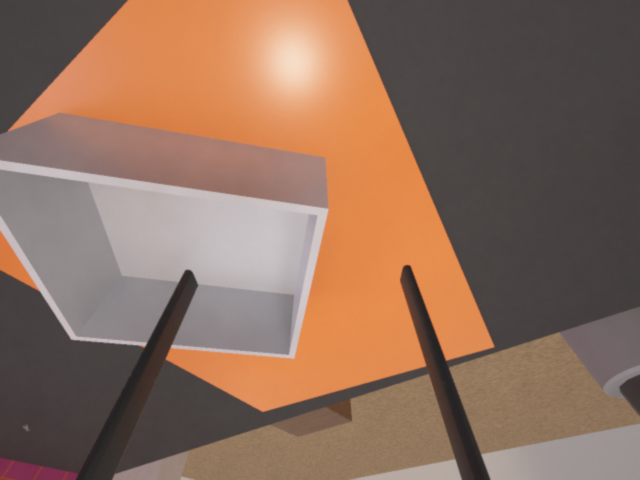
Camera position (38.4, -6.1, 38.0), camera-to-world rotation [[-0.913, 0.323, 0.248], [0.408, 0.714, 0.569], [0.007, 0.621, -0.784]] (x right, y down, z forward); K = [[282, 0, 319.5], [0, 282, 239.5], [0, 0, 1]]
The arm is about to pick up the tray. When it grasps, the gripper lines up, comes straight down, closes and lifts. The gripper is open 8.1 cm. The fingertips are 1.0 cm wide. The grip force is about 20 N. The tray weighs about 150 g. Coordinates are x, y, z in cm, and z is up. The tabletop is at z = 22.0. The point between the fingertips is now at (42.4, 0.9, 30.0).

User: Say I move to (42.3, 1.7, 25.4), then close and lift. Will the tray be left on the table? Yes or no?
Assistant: No

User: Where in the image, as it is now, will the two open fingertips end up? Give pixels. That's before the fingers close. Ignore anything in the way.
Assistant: (237, 223) and (386, 219)

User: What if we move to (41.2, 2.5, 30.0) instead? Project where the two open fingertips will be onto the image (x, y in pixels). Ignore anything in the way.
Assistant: (244, 293) and (437, 289)

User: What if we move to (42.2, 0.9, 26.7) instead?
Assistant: (222, 226) and (388, 222)

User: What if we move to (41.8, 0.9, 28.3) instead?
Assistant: (220, 244) and (403, 239)

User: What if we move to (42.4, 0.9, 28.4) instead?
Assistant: (208, 250) and (392, 246)

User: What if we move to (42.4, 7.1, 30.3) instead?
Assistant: (273, 358) and (431, 355)

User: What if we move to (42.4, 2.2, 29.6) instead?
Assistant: (219, 288) and (405, 284)

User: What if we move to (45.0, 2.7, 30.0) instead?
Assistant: (177, 319) and (354, 315)
